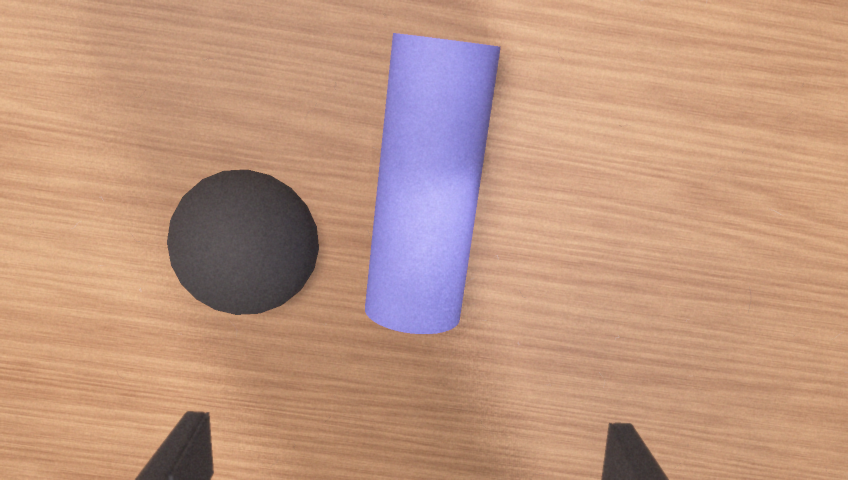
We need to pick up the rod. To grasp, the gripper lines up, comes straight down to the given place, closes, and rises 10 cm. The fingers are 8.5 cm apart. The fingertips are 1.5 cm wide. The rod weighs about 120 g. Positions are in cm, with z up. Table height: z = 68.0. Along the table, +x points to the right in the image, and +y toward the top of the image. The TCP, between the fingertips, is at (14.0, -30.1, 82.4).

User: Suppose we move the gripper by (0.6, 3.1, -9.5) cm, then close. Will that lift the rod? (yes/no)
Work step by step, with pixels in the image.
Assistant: Open fingertips: (307, 199) and (555, 206)
Their height above the table: 4.8 cm
Way in: clear.
Between the pads: nothing. They close 0.9 cm short of it.
Answer: no

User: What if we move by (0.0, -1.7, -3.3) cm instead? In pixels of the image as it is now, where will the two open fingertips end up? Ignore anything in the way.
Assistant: (255, 423) and (567, 431)
